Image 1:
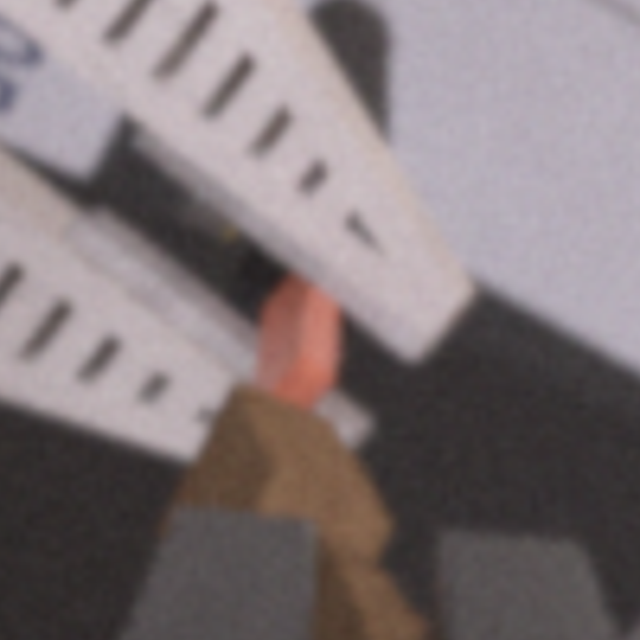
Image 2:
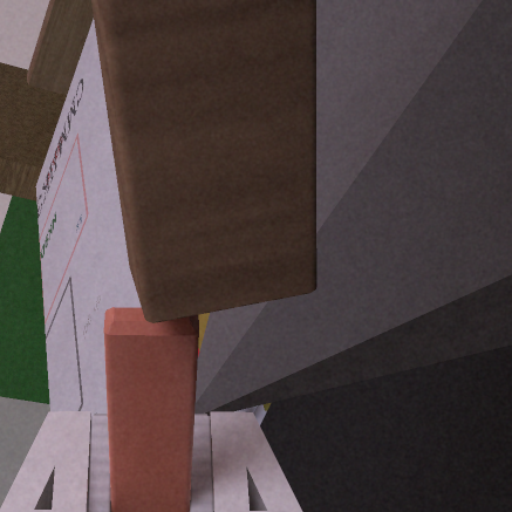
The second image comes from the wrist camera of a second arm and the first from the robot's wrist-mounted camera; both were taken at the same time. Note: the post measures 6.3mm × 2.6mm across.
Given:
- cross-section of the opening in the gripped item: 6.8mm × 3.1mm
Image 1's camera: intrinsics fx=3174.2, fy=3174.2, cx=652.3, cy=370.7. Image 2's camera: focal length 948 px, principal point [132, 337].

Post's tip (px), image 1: [288, 407]
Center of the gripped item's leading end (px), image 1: [247, 477]
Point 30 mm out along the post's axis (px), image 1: [269, 559]
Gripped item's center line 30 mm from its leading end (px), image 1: [311, 629]
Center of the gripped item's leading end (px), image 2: [219, 279]
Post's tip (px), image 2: [151, 314]
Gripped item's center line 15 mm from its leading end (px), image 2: [202, 52]
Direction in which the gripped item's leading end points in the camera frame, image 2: [0.12, 0.79, 0.60]
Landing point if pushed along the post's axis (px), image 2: [217, 311]
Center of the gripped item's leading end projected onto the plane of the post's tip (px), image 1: [249, 464]
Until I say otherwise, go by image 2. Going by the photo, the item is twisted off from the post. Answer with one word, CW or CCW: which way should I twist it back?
CW
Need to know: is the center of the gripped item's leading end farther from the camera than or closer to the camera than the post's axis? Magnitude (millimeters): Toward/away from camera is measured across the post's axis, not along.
Farther, 0.5 mm
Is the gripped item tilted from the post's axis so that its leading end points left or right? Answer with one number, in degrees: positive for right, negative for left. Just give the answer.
7
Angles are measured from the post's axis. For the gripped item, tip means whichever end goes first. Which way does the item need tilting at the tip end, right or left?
Left
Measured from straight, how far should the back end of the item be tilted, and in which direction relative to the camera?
6°, toward the camera
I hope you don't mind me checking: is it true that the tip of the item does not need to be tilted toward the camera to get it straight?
Yes
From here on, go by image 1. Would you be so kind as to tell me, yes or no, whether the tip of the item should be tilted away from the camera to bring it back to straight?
No
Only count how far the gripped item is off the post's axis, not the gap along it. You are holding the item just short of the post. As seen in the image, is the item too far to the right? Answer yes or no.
No
